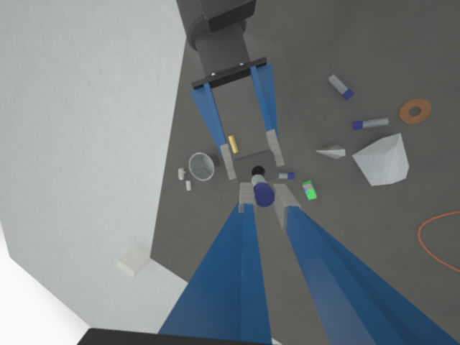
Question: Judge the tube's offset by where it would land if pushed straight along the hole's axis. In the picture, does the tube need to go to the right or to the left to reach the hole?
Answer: It needs to go to the right.
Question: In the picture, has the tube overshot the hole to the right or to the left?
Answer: It has overshot to the left.
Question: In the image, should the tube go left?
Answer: No
